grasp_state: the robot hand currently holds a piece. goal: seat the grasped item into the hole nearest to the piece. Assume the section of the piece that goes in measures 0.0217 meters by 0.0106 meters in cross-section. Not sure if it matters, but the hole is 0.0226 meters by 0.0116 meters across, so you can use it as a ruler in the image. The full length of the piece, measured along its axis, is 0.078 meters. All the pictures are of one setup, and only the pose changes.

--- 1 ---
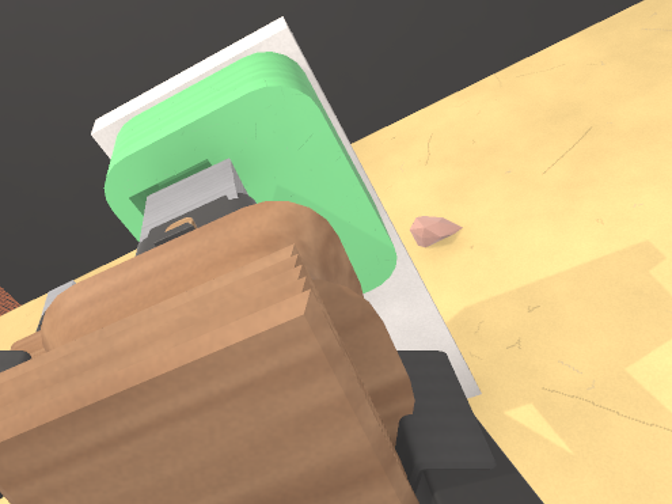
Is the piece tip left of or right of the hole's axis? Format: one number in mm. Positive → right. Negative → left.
+4.4

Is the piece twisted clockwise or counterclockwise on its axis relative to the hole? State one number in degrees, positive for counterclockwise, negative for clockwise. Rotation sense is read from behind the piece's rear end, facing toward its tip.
-4

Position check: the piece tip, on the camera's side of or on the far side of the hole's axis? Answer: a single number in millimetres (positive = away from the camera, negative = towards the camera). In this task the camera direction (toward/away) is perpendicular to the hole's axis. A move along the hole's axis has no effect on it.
-3.2

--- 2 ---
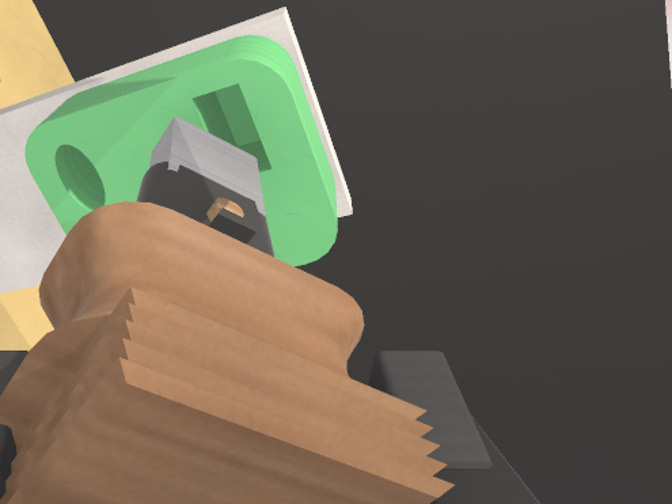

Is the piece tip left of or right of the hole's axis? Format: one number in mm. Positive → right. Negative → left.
-4.6

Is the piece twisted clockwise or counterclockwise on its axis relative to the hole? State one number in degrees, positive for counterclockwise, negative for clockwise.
+37

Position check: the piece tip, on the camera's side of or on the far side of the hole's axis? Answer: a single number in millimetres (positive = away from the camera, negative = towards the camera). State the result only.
+4.8

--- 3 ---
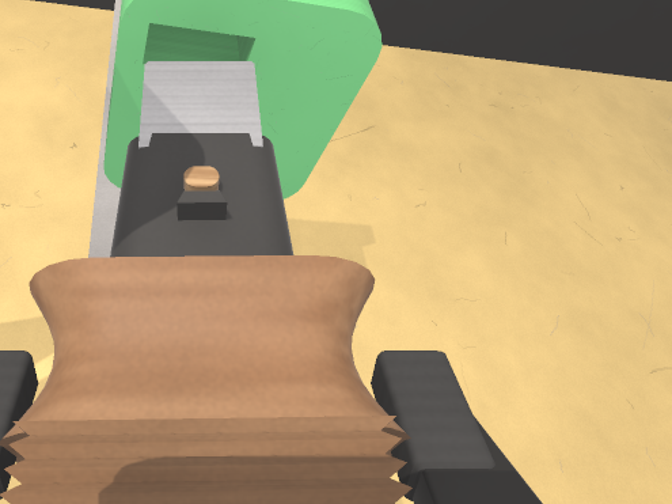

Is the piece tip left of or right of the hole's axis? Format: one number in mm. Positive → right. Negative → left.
0.0

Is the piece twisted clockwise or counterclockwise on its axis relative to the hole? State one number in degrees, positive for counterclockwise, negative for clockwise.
+12

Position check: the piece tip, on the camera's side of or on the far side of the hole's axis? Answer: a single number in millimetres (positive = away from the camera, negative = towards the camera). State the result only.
+0.4

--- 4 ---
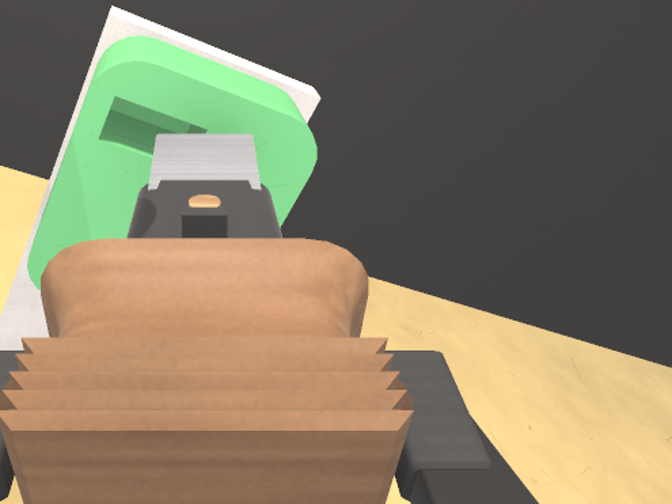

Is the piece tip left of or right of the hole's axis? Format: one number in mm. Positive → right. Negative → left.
+11.6

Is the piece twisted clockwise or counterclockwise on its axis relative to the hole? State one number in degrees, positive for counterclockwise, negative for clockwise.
+24

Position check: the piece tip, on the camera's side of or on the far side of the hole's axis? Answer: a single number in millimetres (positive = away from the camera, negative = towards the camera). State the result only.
+4.0

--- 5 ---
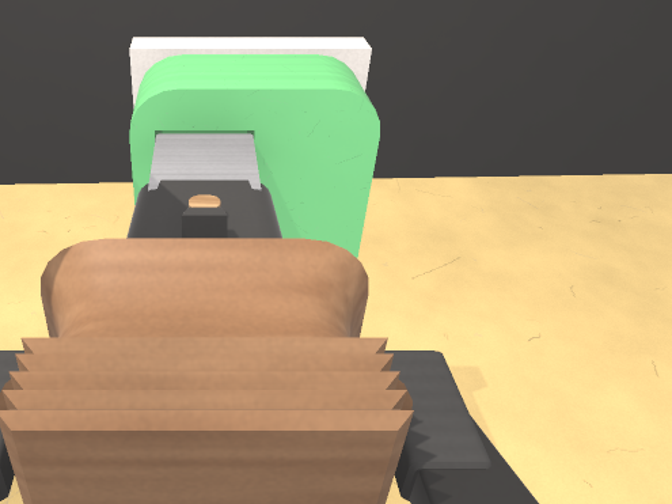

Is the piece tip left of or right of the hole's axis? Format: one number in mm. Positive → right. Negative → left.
0.0

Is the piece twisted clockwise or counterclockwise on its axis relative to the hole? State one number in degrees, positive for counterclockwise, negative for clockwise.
0

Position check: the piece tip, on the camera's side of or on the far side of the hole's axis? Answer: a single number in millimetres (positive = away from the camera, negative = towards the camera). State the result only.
0.0

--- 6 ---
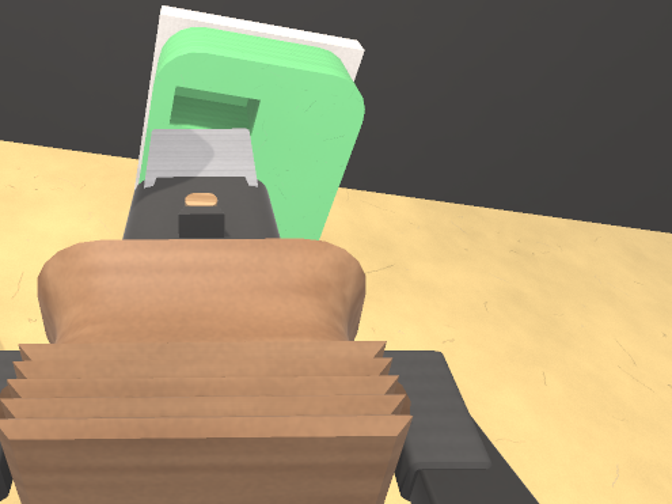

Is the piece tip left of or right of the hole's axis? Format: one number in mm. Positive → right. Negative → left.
-3.5

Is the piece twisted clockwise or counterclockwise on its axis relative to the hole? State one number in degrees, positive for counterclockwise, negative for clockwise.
+10

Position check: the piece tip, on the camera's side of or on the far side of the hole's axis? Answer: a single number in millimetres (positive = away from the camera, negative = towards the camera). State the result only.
-2.4

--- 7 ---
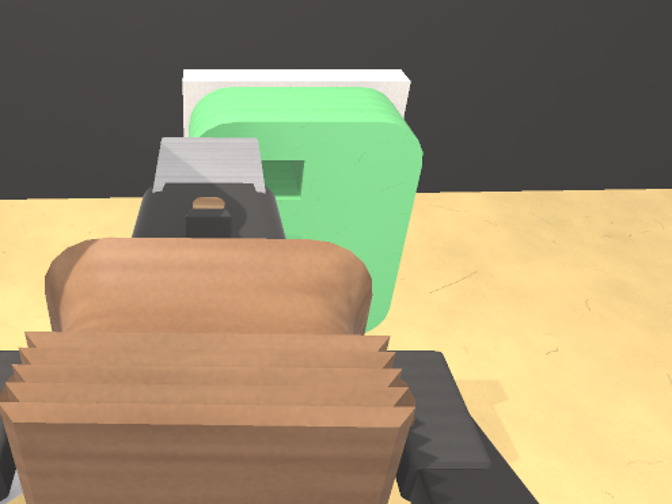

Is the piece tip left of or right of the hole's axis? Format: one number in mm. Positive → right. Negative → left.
-10.7

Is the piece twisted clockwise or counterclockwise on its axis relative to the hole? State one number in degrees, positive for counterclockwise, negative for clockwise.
0

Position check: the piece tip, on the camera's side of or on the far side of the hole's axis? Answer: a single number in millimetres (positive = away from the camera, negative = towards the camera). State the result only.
-10.2

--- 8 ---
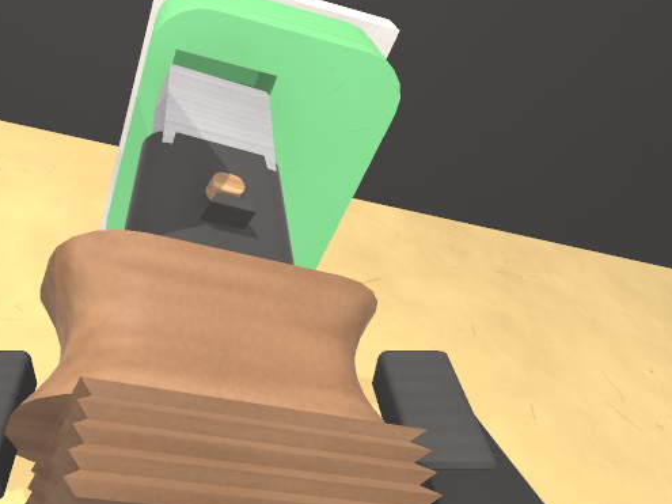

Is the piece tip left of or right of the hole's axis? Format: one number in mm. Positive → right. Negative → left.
-1.8

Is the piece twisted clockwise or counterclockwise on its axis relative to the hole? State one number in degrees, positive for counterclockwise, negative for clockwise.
-4

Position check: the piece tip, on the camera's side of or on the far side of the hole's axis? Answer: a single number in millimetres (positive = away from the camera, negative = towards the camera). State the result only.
+0.2
